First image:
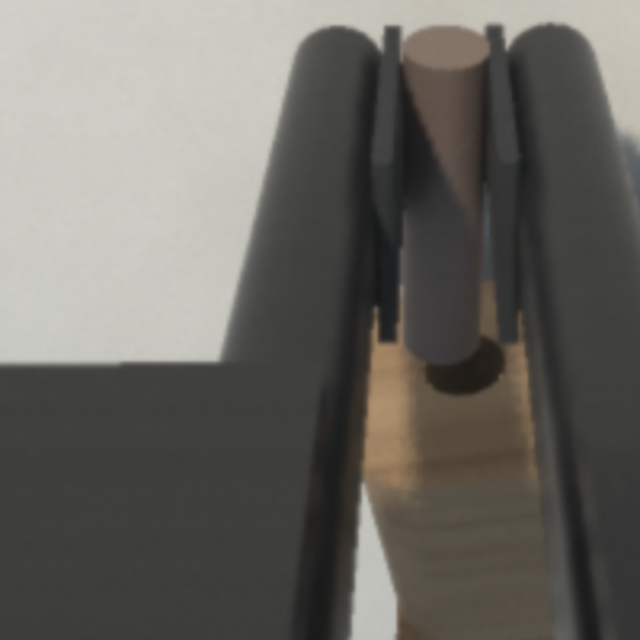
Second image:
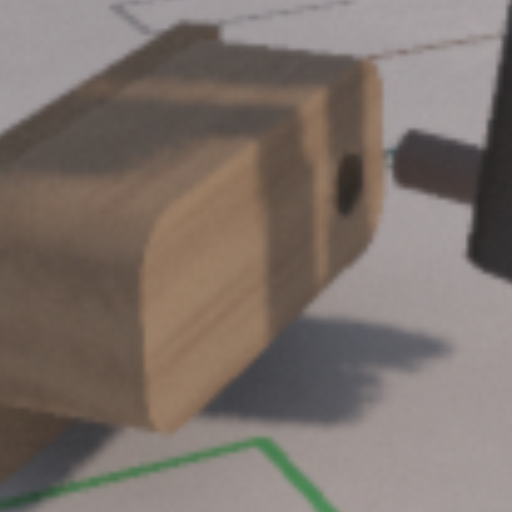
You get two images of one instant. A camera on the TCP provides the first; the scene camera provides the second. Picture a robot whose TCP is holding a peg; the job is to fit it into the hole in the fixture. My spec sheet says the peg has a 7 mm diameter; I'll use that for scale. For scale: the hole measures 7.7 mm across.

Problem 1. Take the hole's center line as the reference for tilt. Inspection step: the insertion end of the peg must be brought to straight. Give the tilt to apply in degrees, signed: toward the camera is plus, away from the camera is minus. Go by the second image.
8.9°

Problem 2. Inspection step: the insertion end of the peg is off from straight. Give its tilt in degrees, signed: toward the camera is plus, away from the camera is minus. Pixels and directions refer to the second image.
-8.9°

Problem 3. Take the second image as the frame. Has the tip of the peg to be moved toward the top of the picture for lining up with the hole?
no

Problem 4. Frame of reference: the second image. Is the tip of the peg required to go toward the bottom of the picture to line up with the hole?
yes

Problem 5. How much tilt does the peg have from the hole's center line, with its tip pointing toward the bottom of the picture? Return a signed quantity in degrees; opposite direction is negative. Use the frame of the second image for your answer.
-6.3

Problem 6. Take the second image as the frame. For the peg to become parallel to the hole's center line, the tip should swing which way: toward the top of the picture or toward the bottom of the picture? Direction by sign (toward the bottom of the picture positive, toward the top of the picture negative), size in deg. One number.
6.3
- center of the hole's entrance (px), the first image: (464, 361)
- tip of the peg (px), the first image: (441, 337)
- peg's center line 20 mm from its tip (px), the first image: (444, 151)
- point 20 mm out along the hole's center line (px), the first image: (427, 196)
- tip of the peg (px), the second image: (407, 158)
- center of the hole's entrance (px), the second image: (349, 183)
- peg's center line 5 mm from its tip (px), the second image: (444, 167)
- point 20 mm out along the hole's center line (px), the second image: (510, 205)
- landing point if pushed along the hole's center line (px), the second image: (352, 150)
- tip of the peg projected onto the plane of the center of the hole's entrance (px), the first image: (454, 392)
